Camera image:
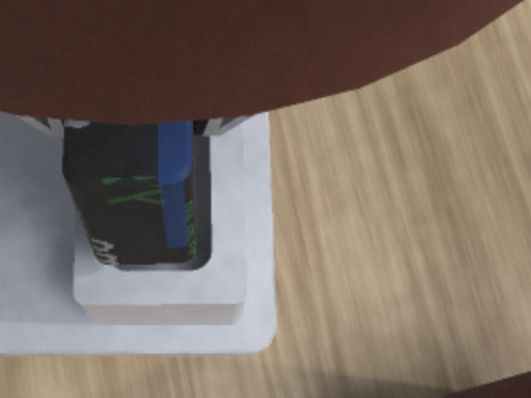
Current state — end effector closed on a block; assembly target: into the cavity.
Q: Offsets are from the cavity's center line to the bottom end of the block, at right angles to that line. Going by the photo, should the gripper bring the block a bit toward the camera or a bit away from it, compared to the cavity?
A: A bit away from the camera, 2.1 mm.
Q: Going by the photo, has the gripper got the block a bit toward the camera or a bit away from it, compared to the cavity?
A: A bit toward the camera, 2.1 mm.
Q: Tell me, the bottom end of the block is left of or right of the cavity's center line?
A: left
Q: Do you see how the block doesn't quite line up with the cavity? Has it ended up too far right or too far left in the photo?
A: It's ended up too far left.
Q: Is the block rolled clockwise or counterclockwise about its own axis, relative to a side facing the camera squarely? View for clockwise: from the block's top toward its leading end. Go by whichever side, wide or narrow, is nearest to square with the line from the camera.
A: clockwise
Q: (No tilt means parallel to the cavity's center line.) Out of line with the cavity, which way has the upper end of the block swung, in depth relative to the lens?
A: Away from the lens
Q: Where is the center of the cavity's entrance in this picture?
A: (159, 161)
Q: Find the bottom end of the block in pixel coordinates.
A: (145, 158)
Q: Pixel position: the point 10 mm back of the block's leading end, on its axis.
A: (140, 127)
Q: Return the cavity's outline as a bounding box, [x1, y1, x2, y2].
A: [106, 58, 212, 271]
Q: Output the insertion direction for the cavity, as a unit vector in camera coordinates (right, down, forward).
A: [0.09, 0.27, 0.96]
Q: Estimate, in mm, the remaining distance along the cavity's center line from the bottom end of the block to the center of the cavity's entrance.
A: 8.0 mm
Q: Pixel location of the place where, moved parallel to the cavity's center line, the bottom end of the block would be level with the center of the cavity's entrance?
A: (149, 175)
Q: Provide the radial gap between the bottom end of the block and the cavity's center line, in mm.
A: 3.0
